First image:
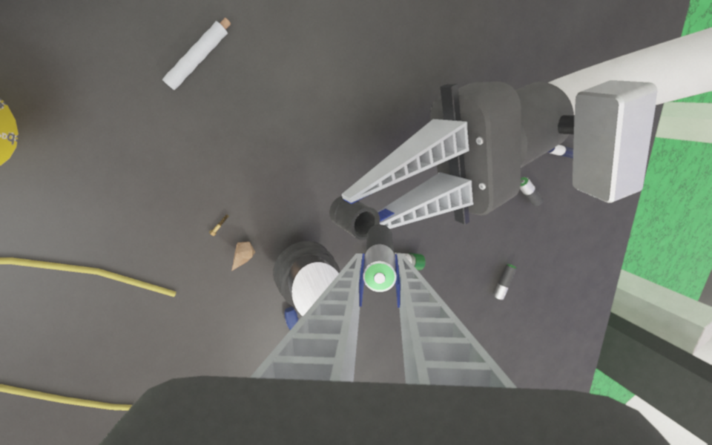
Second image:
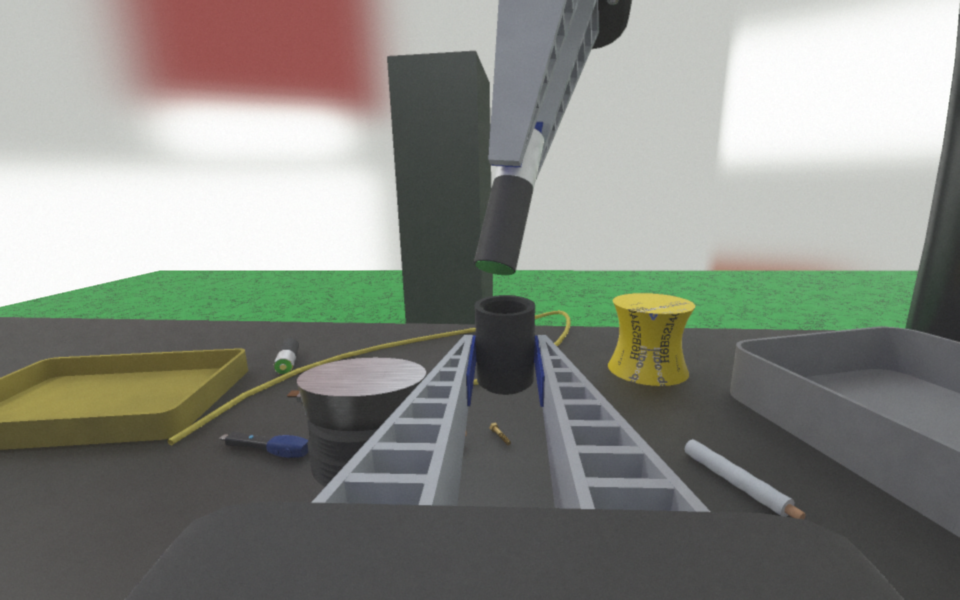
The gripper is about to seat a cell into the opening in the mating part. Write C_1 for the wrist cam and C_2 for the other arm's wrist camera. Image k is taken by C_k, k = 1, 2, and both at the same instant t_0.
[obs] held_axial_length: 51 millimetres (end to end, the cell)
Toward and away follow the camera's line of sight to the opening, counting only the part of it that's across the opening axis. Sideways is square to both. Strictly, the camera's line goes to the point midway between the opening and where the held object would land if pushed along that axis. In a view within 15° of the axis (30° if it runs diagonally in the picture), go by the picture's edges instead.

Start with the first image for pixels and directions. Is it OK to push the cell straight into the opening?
No. Tilt the cell's rear end 17° up in the image and 31° farther from the camera, pivoting on its tip. Move the cell 1.7 mm up in the image and 3.0 mm closer to the camera. Then push it straight in.

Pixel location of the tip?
(379, 235)

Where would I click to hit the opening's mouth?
(365, 223)

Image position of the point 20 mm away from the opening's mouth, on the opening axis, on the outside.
(385, 235)

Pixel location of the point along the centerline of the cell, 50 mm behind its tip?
(379, 277)

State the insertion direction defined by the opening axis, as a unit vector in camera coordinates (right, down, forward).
[-0.51, -0.31, 0.80]

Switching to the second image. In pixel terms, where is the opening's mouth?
(504, 304)

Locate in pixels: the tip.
(494, 268)

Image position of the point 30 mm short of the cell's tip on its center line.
(512, 187)

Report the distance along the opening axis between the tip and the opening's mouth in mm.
12.9 mm

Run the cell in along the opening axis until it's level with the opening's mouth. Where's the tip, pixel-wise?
(494, 305)

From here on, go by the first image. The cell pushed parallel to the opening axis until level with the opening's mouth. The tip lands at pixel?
(367, 228)
